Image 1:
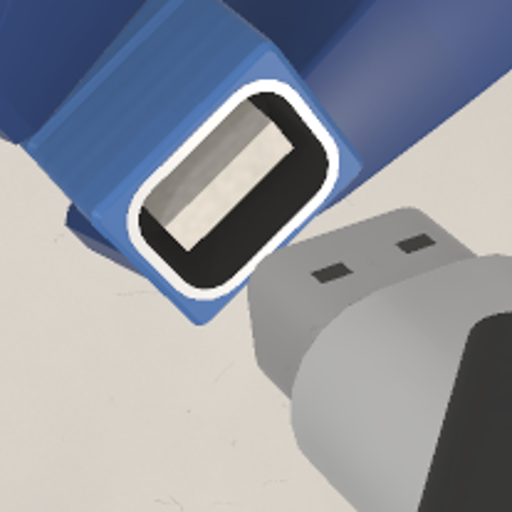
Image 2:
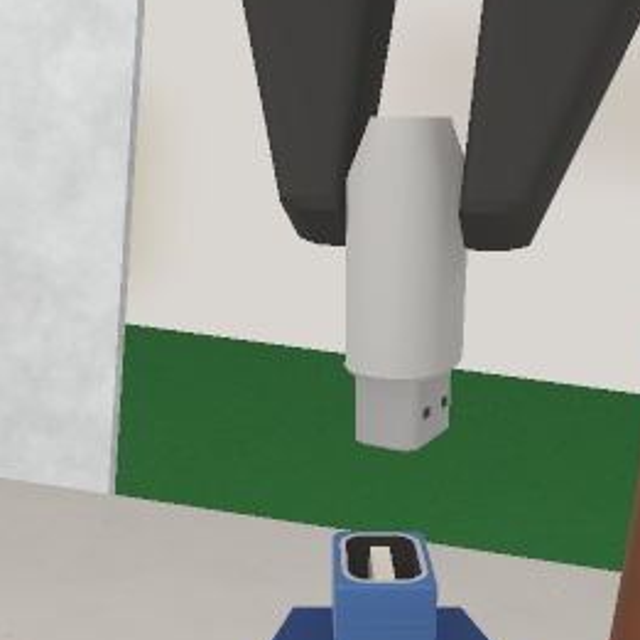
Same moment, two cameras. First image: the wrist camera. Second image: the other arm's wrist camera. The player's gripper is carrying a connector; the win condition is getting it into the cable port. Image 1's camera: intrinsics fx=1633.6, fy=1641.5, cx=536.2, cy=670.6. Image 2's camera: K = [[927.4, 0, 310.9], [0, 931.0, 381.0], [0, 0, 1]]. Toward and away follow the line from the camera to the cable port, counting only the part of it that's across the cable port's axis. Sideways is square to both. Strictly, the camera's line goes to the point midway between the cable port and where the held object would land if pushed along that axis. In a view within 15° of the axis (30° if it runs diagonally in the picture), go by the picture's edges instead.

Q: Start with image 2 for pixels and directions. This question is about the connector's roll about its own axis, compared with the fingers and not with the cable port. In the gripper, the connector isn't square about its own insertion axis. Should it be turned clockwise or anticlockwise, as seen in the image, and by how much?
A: anticlockwise, 15°
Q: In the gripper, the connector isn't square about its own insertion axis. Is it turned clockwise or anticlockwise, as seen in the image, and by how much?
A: clockwise, 15°
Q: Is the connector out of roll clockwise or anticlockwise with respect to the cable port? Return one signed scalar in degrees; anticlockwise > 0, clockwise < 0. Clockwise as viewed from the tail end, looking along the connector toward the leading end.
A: -31
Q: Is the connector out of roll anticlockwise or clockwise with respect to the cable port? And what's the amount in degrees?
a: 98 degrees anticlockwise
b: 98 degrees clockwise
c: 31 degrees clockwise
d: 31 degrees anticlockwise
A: c
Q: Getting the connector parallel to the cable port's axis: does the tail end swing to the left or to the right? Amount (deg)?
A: 0 degrees
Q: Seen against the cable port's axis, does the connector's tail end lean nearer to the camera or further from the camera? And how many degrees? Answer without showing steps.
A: nearer, 1 degree
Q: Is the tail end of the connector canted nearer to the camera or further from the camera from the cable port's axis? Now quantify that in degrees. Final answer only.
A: nearer, 1 degree
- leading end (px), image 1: (342, 291)
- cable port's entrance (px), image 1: (235, 193)
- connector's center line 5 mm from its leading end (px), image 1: (391, 336)
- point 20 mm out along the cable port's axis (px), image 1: (409, 357)
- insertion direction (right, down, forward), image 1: [-0.56, -0.60, 0.57]
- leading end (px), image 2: (402, 433)
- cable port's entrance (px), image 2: (382, 556)
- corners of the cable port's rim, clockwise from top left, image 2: (344, 535), (412, 535), (423, 580), (348, 580)
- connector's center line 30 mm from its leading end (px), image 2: (410, 158)
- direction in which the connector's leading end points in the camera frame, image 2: [0.00, 0.96, 0.27]
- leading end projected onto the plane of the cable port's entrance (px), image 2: (399, 556)
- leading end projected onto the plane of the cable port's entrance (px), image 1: (215, 172)
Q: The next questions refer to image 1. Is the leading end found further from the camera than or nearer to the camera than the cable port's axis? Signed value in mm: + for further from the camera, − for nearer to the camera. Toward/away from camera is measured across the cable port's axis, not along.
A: -2
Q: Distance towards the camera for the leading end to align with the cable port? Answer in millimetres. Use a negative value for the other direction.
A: -2
